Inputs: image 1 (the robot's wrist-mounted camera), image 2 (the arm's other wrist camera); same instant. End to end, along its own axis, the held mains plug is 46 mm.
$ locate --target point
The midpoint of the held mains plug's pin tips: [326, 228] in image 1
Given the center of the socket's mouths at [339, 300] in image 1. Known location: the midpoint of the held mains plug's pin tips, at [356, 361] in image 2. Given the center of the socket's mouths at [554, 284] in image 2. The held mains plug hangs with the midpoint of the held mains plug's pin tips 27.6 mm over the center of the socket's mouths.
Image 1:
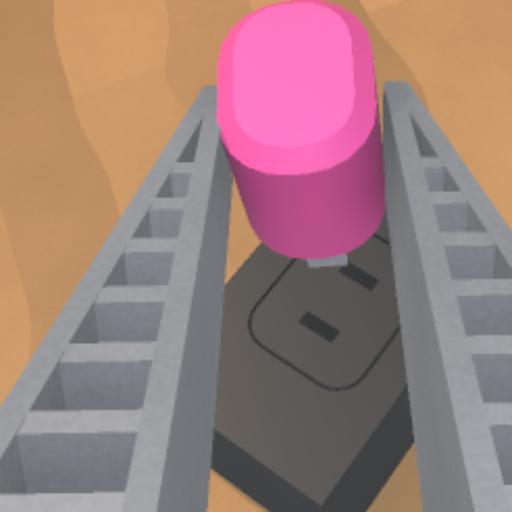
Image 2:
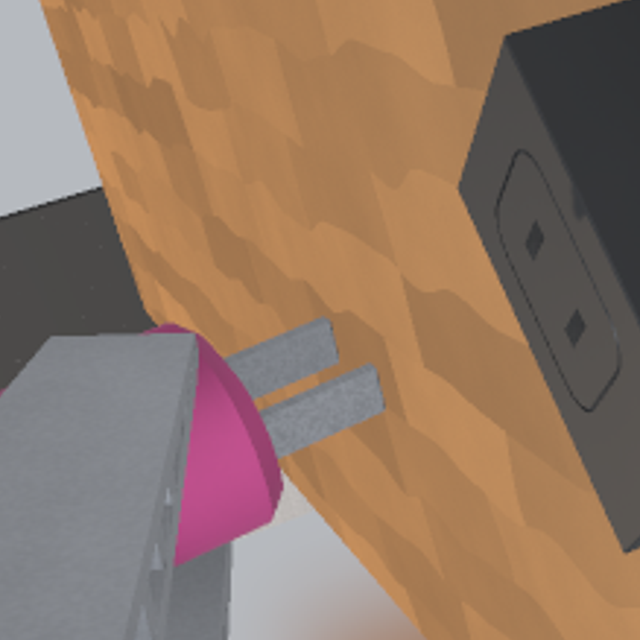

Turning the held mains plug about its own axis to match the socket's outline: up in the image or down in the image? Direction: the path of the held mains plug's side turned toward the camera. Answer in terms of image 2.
down
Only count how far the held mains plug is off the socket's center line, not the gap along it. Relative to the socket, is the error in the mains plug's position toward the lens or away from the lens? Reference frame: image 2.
Toward the lens
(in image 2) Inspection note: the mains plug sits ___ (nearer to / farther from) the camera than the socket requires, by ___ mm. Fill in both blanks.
Nearer to, 1.0 mm
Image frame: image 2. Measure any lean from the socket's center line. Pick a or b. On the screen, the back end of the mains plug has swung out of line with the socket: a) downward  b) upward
a
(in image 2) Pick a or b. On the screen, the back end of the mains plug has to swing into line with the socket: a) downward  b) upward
b
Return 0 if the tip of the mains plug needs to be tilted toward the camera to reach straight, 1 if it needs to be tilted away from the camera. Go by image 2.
0
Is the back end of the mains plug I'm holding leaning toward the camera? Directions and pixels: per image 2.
Yes.
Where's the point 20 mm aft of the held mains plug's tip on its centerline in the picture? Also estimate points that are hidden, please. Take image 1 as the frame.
[313, 168]
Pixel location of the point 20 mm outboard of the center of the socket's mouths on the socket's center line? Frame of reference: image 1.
[330, 244]
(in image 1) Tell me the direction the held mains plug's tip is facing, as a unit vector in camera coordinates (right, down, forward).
[0.12, 0.55, 0.82]
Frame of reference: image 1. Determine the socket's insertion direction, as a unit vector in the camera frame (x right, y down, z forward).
[0.10, 0.63, 0.77]
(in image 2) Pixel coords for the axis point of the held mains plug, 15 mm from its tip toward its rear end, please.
[243, 411]
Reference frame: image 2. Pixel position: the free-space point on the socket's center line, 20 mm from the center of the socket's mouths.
[409, 334]
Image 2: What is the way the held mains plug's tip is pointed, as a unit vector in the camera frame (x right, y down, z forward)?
[0.85, -0.41, 0.34]
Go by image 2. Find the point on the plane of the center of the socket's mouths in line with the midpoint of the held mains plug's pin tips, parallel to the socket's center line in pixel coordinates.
[559, 290]
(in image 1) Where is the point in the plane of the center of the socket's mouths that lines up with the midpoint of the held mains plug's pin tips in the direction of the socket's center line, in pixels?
[338, 307]
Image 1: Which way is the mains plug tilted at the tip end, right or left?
Right
